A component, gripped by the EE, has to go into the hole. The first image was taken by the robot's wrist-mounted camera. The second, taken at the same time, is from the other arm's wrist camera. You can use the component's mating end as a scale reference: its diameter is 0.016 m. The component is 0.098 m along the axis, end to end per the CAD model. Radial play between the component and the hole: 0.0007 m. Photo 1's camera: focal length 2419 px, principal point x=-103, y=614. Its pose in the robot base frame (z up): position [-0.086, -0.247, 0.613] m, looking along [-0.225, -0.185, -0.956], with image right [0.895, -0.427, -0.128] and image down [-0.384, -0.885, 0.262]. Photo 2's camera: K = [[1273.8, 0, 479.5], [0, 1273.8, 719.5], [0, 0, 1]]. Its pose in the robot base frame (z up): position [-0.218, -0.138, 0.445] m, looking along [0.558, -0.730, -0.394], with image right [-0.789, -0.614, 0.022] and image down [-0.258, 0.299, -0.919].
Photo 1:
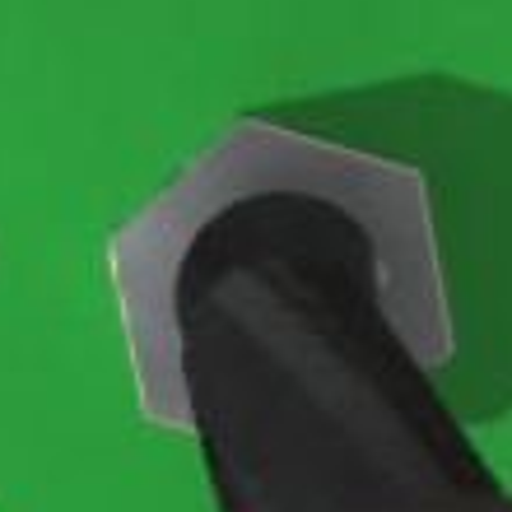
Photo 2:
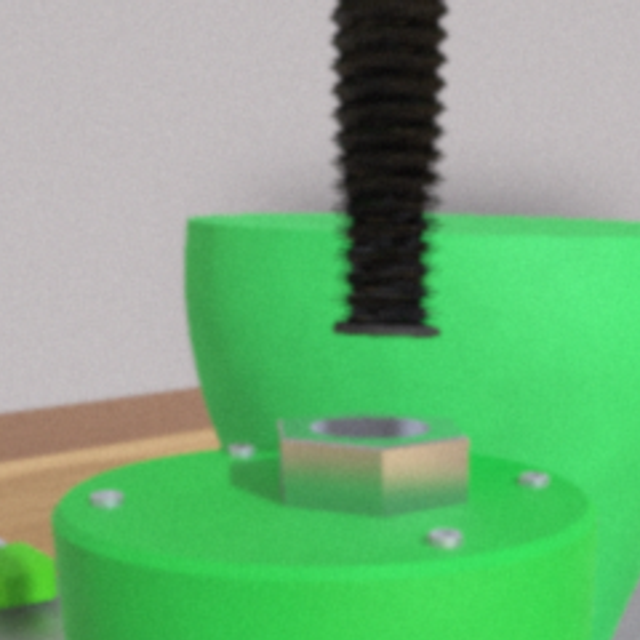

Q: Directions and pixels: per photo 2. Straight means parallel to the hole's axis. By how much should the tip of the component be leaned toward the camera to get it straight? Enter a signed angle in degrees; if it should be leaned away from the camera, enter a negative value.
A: -5°

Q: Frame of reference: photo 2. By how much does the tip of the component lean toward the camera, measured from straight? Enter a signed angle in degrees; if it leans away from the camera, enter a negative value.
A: 5°

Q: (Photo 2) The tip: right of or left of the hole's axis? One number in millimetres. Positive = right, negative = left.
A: 2

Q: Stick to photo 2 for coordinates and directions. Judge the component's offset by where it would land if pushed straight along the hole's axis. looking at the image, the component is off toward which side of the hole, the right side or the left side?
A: the right side
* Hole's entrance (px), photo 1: x=280, y=297
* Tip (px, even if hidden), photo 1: x=282, y=351
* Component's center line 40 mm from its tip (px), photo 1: x=341, y=485
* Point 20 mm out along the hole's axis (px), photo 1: x=286, y=334
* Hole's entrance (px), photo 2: x=370, y=427
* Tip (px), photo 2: x=386, y=335
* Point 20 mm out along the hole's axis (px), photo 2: x=369, y=280
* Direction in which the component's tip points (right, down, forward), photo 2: [-0.03, 0.95, 0.32]
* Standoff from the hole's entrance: 13 mm
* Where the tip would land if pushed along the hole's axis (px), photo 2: x=387, y=426
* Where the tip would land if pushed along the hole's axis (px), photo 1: x=278, y=327
